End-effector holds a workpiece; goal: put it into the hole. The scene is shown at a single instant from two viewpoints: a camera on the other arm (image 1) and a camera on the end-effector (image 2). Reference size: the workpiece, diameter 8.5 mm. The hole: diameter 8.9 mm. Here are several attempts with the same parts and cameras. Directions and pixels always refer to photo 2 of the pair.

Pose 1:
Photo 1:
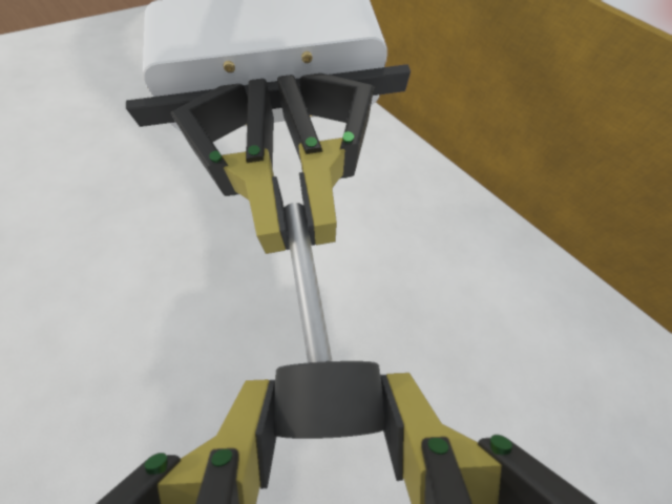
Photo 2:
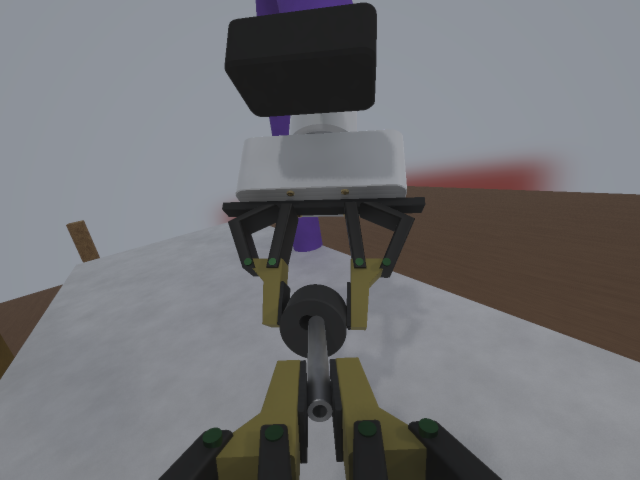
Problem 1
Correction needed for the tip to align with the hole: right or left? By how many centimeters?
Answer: left, 0.45 cm
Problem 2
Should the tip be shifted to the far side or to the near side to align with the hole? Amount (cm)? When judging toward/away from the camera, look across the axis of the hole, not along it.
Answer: far side, 0.18 cm
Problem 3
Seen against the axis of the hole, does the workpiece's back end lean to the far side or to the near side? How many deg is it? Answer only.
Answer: near side, 5°
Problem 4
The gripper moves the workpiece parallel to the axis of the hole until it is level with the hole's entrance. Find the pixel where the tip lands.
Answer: (316, 322)
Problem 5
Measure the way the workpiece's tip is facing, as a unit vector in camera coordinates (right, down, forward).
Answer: [-0.02, -0.20, 0.98]

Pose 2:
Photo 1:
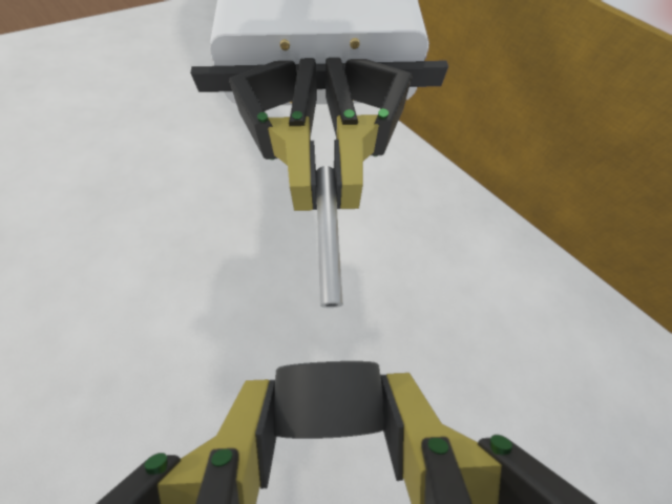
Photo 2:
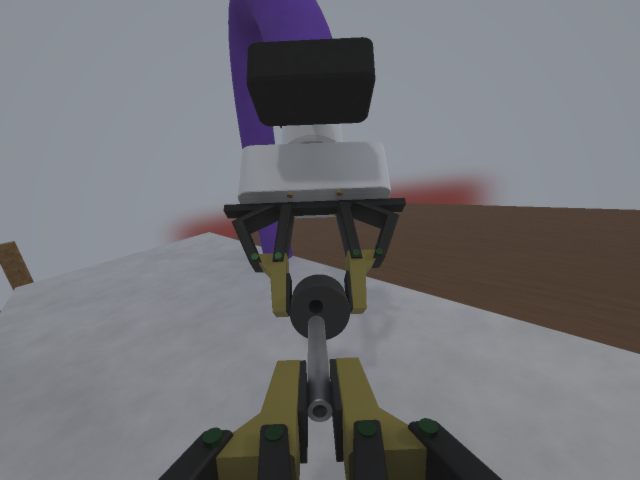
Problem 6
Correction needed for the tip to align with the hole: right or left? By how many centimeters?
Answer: 0.00 cm
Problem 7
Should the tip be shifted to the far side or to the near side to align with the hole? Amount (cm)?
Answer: 0.00 cm
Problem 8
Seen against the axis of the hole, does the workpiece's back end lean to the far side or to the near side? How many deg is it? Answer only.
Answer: 0°
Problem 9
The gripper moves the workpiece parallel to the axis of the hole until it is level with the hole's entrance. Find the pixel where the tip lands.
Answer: (315, 307)
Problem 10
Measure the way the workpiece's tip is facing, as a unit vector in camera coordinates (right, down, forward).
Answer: [-0.02, -0.20, 0.98]

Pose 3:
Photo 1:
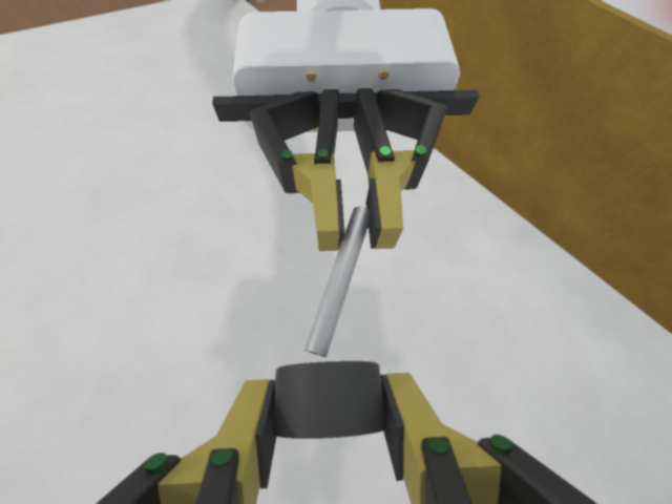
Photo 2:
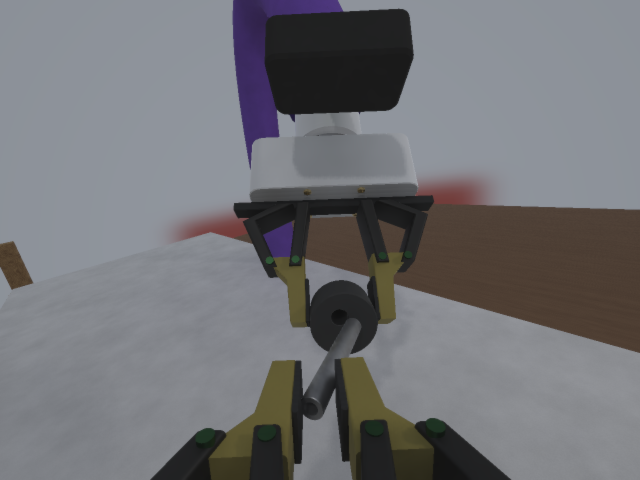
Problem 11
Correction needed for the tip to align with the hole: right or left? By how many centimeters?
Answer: left, 0.58 cm
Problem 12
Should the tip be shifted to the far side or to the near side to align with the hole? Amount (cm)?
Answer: near side, 0.41 cm
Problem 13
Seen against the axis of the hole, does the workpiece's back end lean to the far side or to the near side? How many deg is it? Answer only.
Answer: near side, 6°
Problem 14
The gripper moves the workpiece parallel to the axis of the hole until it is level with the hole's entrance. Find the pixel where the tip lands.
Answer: (352, 321)
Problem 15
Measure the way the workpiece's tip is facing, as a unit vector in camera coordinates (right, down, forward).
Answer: [0.34, -0.18, 0.92]
